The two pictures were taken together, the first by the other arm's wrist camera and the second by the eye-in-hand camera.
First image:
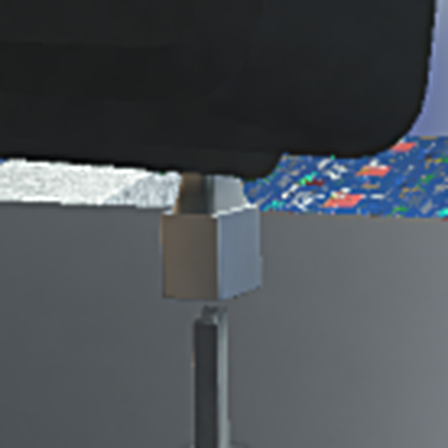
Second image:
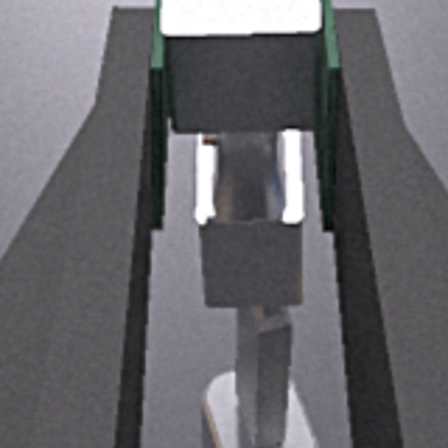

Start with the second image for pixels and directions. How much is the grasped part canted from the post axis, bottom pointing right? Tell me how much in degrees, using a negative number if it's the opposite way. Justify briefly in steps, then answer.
Bottom at (253, 256)
30 mm back along its center line: (243, 54)
If it were straight, that would be at (259, 67)
The difference has a component of 16.5 px left
At about 10.07 px/mm, that's 16.5 / 10.07 = 1.6 mm
Its upper end leans asin(1.6 / 30) = 3° that way, so its bottom points right
Final answer: 3
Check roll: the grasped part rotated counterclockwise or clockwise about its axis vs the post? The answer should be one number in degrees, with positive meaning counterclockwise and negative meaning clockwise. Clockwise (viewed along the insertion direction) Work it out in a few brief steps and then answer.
Across its bottom, its midline runs from (205, 257) to (301, 254)
Matched to the post, that would run from (206, 267) to (298, 244)
So it's rolled about 16° clockwise
Final answer: -16
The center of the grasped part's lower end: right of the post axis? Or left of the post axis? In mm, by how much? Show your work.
Bottom at (253, 256), post at (265, 293)
Gap along the axis ≈ 2.0 mm
Pushed straight on, it lands at (252, 267)
Its miss has a component of 13.9 px left
Scale that way ≈ 8.97 px/mm
Offset = 13.9 / 8.97 = 1.5 mm
Final answer: Left, 1.5 mm
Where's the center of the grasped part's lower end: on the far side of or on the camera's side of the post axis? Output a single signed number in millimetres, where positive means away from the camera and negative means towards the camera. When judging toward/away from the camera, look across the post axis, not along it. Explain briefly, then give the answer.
The second image: bottom at (253, 256), post at (265, 293)
The first image: bottom at (212, 293), post at (210, 311)
Let g be the gap along the axis, d the offset away from the second image's camera, and s the offset to the right in the second image
s ≈ -1.6 mm
In the second image it looks 4.0 mm out along the axis: 0.6 g + 0.8 d + 0.01 s = 4.0
In the first image it looks 2.9 mm out along the axis: 0.97 g + 0.22 d - 0.13 s = 2.9
Solving: g = 2.0 mm, d = 3.5 mm
Final answer: 3.5
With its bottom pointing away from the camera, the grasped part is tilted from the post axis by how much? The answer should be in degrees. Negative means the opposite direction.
-4
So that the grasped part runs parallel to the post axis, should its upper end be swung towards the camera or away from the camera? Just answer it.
Towards
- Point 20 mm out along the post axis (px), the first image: (208, 187)
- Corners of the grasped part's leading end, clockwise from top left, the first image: (161, 298), (204, 284), (262, 287), (221, 302)
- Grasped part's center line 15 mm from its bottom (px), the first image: (210, 200)
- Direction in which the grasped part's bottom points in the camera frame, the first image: [0.03, 0.99, 0.16]
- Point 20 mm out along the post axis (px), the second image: (270, 174)
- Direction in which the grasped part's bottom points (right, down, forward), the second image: [0.04, 0.77, 0.63]
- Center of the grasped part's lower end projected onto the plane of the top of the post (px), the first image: (212, 305)
